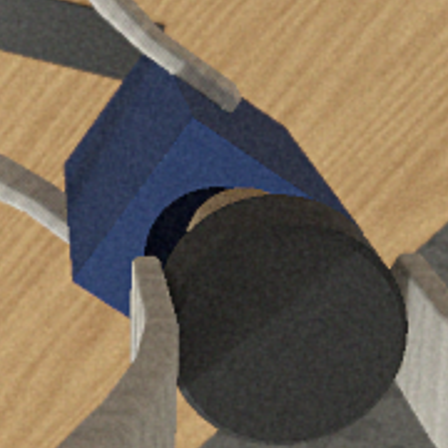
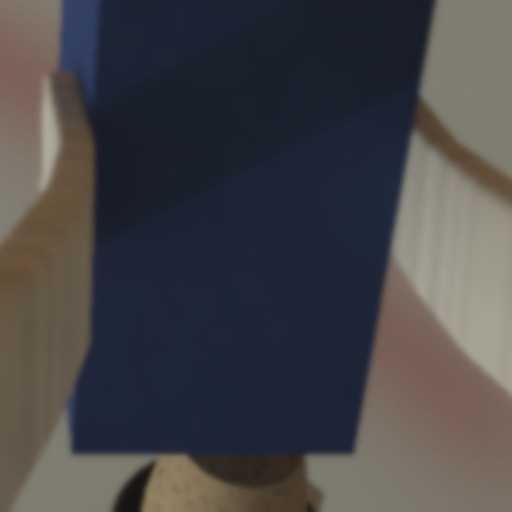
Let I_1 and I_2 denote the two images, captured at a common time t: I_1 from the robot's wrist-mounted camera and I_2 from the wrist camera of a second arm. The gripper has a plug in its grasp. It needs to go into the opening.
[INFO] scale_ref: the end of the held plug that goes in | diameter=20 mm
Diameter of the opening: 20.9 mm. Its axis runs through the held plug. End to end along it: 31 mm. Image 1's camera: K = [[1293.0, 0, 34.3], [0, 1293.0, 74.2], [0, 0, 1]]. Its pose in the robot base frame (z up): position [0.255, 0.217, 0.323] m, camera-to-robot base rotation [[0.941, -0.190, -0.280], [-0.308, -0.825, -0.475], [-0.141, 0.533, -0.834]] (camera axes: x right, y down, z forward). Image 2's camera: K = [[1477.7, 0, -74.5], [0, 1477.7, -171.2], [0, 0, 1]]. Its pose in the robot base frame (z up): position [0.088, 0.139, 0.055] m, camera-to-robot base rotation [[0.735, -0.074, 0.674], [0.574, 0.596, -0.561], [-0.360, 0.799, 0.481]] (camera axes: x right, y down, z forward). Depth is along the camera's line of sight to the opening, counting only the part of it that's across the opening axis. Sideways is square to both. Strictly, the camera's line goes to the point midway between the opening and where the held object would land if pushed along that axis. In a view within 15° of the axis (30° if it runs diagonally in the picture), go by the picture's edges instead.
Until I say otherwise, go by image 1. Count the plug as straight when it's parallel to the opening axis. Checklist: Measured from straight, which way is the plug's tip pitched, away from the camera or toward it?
The tip is pitched 2° toward the camera.

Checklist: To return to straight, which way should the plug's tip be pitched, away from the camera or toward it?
The tip should be pitched 2° away from the camera.

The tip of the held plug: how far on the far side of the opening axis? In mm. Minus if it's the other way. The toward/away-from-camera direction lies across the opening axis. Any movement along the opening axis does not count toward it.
-5
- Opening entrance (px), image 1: (215, 254)
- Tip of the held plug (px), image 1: (242, 240)
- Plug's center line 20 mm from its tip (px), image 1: (270, 301)
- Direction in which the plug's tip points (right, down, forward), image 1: [-0.02, -0.25, 0.97]
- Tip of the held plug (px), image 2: (239, 432)
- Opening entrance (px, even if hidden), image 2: (191, 349)
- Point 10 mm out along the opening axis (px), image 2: (184, 411)
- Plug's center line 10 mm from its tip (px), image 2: (230, 488)
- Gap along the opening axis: 11 mm
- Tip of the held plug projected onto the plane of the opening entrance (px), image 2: (248, 362)
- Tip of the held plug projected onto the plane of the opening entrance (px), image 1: (230, 214)

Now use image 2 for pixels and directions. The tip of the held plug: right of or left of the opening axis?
Right

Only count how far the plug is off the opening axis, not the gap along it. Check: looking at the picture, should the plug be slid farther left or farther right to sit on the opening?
Farther left
